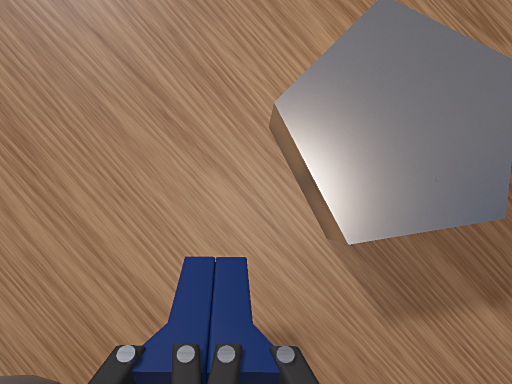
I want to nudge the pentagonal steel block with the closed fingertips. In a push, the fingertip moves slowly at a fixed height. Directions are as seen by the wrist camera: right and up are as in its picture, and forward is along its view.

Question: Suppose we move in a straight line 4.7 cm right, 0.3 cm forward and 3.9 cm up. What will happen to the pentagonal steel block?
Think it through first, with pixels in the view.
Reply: The push goes from [216, 275] to [355, 160].
In the view, it goes mostly right.
The center of mass is at [388, 134]. Projected to the push's height, it's at [395, 130].
The push's line passes through the center of mass.
Pushing right, through the center of mass, slides it with almost no turn.
Answer: It slides along with almost no turn.
